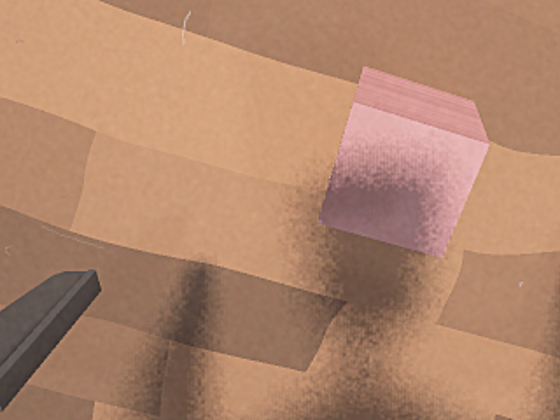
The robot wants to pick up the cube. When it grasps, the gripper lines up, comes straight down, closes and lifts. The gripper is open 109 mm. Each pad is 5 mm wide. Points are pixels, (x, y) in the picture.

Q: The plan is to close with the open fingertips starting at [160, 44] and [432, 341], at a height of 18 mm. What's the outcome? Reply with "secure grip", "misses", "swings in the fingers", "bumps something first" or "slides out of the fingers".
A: misses
